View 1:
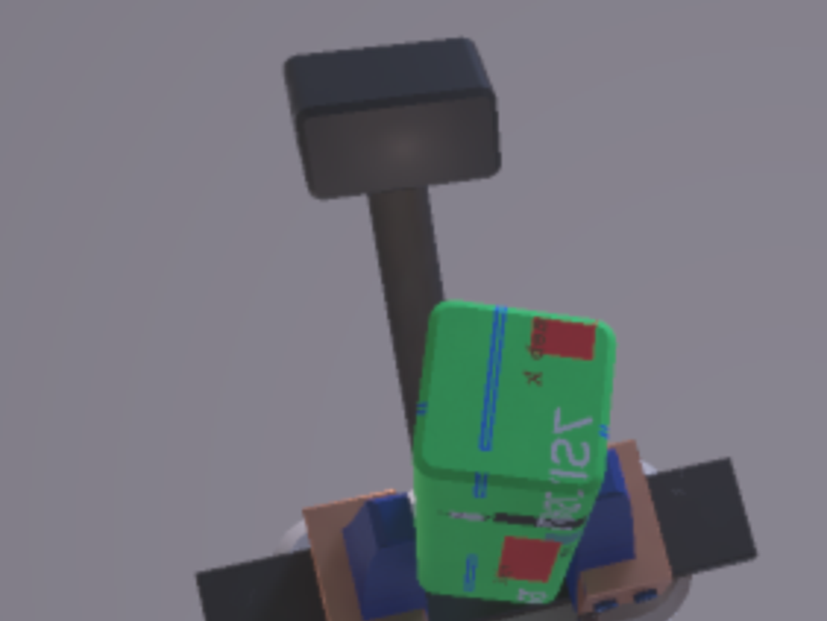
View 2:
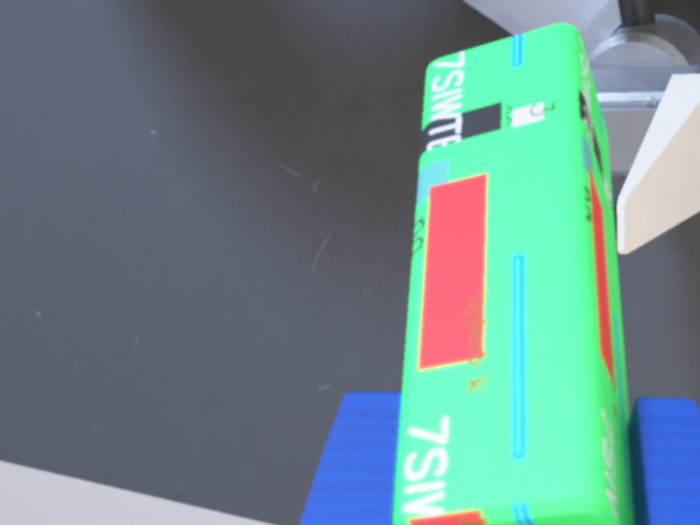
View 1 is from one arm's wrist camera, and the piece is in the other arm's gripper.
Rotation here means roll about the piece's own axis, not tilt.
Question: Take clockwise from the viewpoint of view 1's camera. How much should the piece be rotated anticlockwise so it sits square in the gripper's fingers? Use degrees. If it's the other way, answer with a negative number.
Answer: 20
